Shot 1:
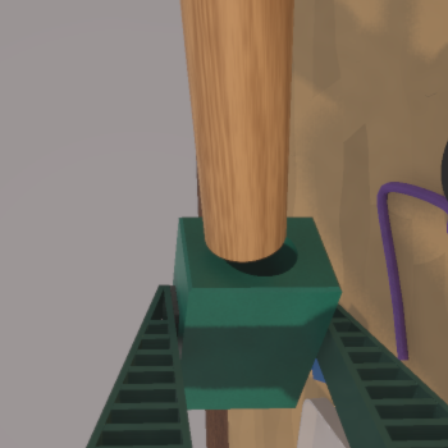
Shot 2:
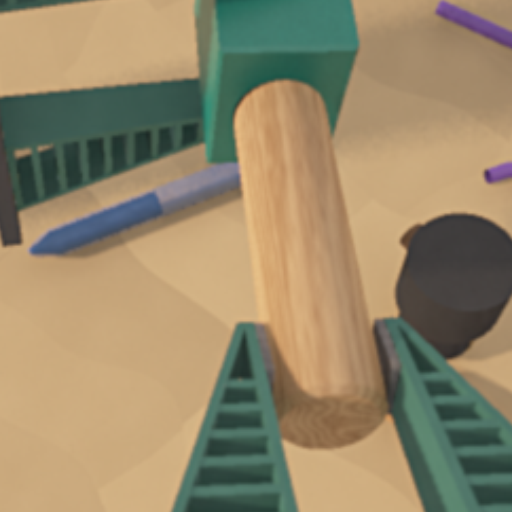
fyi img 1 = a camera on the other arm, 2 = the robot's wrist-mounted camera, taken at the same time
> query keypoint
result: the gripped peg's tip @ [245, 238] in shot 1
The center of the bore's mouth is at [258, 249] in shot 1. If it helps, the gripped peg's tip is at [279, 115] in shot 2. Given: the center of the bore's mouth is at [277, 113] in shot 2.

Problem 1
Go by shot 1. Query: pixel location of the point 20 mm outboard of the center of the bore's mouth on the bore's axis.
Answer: [273, 183]

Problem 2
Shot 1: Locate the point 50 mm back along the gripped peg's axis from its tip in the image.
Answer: [237, 33]

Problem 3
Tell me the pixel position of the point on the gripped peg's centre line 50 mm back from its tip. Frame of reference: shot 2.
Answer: [307, 284]

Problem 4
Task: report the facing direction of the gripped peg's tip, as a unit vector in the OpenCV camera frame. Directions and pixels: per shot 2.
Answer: [-0.04, -0.82, 0.56]

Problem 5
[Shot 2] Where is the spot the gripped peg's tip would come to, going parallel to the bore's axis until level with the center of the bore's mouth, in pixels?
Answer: [277, 100]

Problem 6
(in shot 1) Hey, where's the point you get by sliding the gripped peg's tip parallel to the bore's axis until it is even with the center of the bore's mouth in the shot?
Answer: [242, 251]

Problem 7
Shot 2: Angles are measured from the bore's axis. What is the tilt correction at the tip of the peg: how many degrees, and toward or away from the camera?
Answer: 11° toward the camera

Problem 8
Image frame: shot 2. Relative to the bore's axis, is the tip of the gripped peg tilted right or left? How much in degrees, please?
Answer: Left, 1°

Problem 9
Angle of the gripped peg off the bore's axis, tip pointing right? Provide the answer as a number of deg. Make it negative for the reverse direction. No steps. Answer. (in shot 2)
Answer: -1

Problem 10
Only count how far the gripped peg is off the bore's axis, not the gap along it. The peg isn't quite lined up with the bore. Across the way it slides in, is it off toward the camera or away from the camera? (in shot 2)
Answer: toward

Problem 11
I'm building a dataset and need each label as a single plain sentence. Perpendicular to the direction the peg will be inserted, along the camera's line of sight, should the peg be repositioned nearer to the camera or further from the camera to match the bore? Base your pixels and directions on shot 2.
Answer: It should be repositioned further from the camera.

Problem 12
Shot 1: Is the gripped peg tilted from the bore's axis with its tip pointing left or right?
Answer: Right

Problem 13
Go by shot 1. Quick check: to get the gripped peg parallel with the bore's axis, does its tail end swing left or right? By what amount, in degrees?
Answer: Right, 10°

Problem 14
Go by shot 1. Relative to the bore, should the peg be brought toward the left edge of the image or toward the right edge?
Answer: It should be brought toward the right edge.

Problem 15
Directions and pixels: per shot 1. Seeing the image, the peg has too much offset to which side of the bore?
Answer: The left
